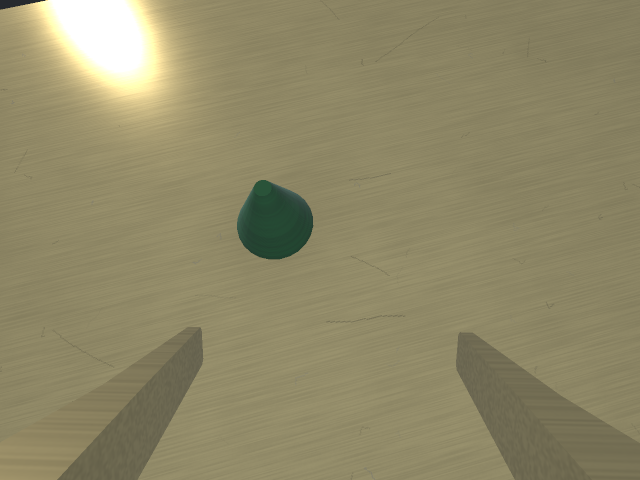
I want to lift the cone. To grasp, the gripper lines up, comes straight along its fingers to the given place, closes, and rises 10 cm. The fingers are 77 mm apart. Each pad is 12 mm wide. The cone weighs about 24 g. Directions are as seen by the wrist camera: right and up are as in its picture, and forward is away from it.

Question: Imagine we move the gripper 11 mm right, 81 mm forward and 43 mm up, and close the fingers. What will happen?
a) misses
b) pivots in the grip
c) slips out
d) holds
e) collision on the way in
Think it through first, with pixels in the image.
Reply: Open fingertips: [270, 218] and [421, 220]
Their height above the table: 20 mm
Way in: a finger hits the cone at [263, 212].
Answer: e
